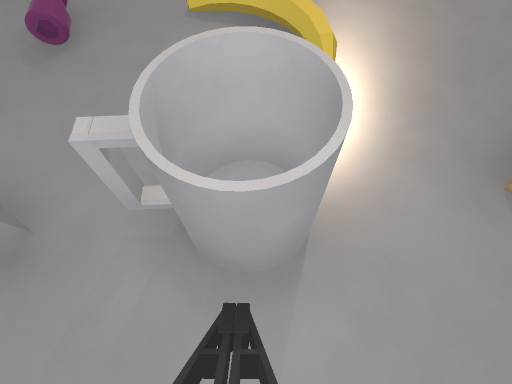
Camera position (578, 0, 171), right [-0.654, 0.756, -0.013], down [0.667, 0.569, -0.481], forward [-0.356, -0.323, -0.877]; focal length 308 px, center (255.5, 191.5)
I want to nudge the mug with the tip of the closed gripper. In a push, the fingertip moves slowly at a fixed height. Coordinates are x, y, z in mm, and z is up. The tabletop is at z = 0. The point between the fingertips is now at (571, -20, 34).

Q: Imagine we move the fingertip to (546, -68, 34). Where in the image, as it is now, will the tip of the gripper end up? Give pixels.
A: (198, 204)

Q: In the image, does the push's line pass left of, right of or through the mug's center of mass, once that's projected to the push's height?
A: Left of it

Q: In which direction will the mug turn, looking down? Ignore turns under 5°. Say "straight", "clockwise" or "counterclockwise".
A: clockwise

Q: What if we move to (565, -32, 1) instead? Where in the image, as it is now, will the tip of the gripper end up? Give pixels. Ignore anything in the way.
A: (231, 294)

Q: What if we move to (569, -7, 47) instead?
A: (262, 325)
